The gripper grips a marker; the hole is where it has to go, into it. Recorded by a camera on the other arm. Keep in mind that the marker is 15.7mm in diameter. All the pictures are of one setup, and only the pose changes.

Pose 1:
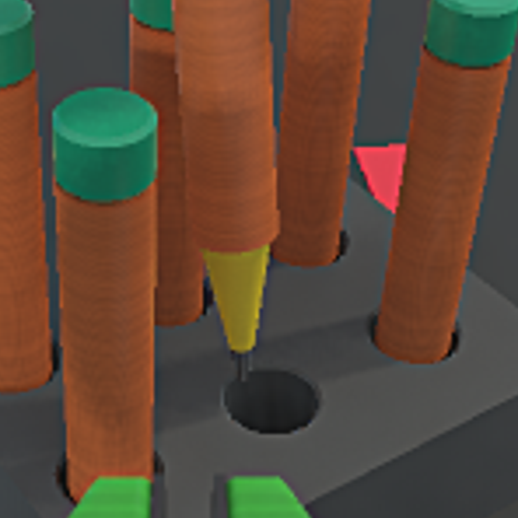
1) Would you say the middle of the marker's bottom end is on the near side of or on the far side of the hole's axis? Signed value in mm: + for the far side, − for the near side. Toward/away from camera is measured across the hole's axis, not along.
-4
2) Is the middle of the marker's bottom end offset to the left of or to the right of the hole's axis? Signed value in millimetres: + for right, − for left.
-6
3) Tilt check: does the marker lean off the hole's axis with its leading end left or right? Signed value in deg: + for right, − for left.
7
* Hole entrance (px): (271, 397)
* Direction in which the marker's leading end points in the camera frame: [0.07, 0.82, 0.56]

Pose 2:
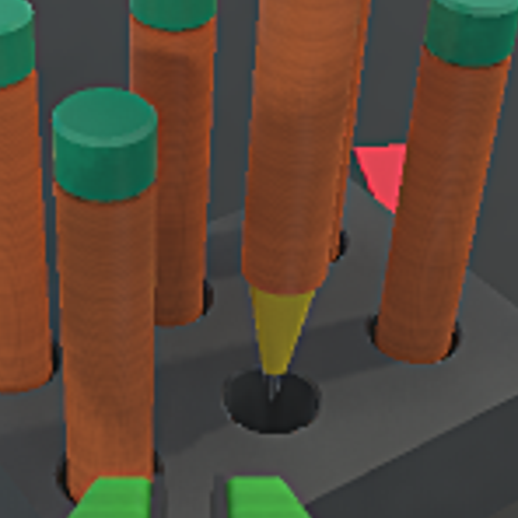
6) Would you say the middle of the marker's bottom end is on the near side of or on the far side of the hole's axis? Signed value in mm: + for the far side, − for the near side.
0
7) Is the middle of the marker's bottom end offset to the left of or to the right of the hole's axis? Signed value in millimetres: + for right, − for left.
0
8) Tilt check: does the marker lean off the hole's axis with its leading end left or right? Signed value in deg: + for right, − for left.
0
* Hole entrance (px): (271, 397)
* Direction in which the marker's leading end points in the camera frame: [-0.03, 0.74, 0.67]

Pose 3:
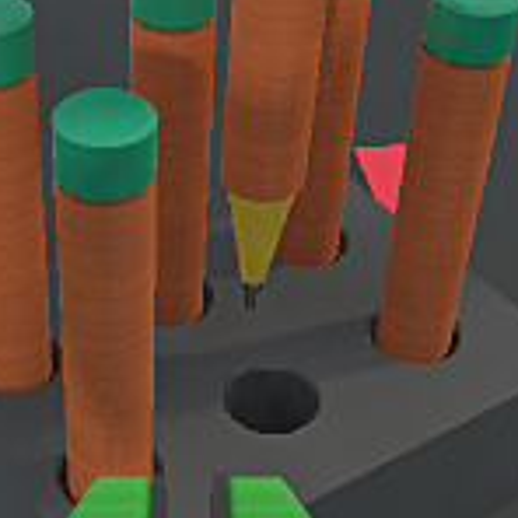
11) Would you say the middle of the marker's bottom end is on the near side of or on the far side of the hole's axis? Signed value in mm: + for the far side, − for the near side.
15
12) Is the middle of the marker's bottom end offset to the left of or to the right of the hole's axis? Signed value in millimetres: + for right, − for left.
-6
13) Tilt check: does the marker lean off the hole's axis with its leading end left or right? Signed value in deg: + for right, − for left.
-1
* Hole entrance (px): (271, 397)
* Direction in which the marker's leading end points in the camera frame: [-0.04, 0.71, 0.70]
